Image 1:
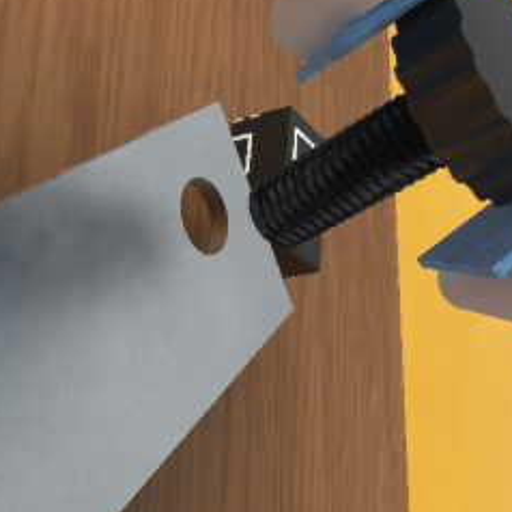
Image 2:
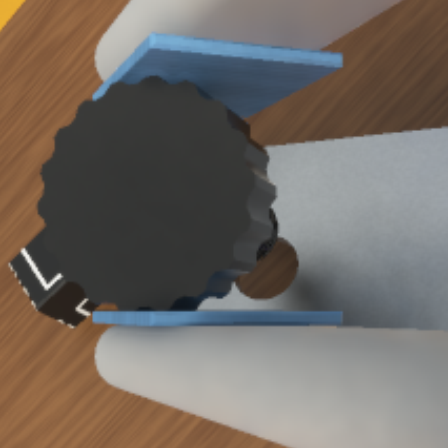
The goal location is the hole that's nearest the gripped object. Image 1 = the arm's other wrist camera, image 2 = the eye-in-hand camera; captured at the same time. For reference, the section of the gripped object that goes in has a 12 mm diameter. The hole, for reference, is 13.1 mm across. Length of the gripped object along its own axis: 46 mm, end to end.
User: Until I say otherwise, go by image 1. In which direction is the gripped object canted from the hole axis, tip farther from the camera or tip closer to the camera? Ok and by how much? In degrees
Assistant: 11° farther

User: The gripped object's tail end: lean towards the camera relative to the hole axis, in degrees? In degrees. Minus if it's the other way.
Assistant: +11

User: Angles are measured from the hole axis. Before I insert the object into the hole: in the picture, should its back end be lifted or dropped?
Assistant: Dropped

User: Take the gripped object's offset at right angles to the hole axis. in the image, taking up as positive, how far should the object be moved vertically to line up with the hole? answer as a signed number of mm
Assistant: +2.3 mm

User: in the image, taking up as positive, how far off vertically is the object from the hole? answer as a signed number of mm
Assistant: -2.3 mm
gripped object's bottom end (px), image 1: [275, 216]
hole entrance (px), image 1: [205, 216]
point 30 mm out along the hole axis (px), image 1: [370, 180]
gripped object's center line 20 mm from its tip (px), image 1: [369, 161]
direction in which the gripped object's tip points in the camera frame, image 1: [-0.74, 0.39, 0.55]
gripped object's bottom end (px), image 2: [246, 230]
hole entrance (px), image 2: [264, 267]
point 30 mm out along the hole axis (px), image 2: [197, 202]
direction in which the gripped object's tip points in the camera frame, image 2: [0.44, 0.00, 0.90]
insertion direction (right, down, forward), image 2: [0.51, 0.29, 0.81]
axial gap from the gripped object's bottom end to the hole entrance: 13.2 mm
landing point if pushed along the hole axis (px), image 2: [272, 256]
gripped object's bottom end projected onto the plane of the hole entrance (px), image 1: [206, 230]

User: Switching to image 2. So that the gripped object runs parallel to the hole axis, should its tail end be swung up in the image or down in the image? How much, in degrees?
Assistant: 18° up

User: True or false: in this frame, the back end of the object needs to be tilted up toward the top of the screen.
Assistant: True

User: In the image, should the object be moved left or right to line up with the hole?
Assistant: Left
